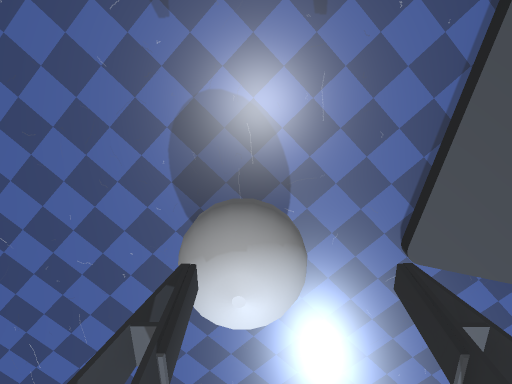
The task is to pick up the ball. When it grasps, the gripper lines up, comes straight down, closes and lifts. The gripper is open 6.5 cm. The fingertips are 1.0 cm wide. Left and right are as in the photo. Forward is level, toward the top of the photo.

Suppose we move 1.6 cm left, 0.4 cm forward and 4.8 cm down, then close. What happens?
A finger catches its edge, and pushes it aside.

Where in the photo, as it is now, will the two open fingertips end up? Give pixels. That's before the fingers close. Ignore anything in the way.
[183, 208] and [323, 207]
